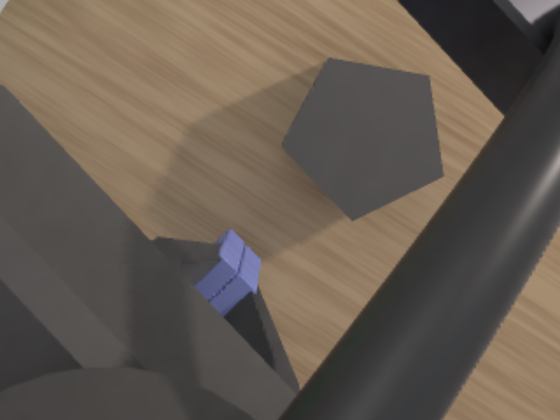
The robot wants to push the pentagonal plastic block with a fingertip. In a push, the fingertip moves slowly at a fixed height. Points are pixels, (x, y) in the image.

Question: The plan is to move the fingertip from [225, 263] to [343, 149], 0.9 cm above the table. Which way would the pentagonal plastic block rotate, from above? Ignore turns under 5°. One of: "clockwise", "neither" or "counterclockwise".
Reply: neither
